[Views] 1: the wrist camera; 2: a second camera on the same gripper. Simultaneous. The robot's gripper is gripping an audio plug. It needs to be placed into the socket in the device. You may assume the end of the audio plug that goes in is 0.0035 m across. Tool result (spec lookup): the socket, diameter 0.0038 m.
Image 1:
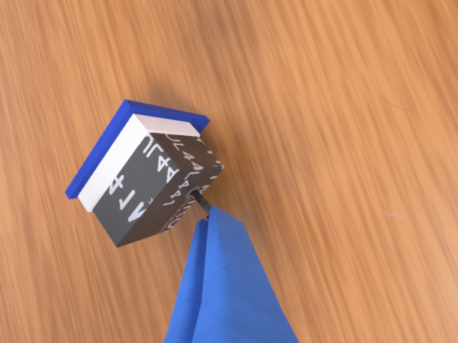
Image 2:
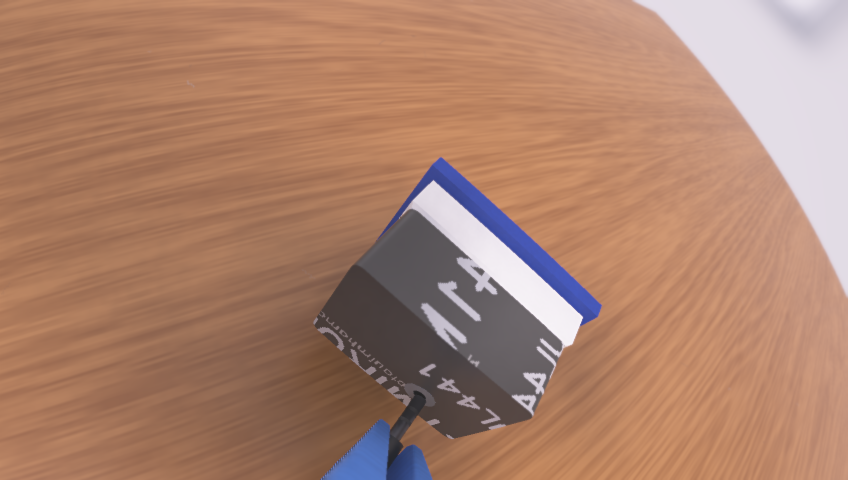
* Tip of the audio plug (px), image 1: (194, 191)
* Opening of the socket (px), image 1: (192, 192)
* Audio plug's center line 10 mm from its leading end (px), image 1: (206, 207)
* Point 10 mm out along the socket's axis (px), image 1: (205, 207)
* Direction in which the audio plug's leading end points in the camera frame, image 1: [-0.63, -0.72, 0.31]
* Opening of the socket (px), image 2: (419, 395)
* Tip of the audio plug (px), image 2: (421, 397)
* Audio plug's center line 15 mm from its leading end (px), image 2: (389, 443)
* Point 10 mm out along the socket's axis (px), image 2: (398, 425)
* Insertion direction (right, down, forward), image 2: [0.50, -0.57, 0.65]
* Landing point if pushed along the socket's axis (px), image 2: (421, 397)
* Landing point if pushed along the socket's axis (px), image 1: (193, 191)

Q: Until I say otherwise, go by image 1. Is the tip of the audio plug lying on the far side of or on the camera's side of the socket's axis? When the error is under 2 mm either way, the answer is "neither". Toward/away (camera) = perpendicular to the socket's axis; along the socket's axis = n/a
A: neither

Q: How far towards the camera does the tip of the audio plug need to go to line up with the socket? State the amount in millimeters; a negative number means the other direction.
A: 0
